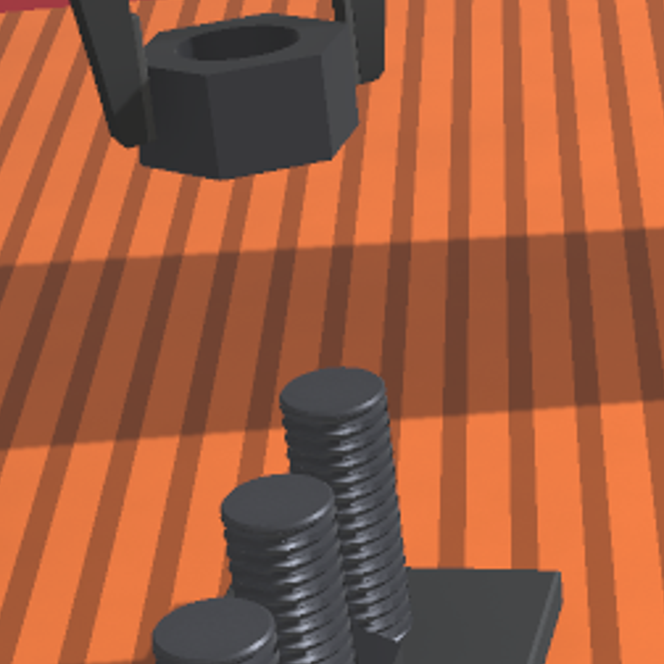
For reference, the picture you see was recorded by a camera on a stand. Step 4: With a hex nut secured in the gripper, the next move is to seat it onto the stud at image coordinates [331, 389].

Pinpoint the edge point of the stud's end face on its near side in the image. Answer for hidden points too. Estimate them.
(335, 411)
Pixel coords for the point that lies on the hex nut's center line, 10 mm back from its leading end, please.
(243, 85)
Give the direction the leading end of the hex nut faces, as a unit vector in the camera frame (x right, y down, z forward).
[0.10, 0.88, 0.46]
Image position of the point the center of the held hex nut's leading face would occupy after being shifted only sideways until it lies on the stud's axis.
(295, 99)
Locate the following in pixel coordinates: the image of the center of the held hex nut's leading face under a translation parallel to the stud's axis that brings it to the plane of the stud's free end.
(291, 442)
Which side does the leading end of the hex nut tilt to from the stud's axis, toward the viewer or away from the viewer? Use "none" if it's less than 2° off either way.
toward
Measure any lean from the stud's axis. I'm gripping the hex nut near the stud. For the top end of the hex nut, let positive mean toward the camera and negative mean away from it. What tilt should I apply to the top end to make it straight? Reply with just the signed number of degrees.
5
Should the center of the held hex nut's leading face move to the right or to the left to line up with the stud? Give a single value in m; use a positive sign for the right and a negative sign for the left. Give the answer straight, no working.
0.0083
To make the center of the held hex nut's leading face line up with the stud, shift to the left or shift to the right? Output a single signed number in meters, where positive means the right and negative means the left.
0.0083
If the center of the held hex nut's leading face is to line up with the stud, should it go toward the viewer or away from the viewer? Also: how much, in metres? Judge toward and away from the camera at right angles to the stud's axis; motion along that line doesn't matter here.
away, 0.0189 m
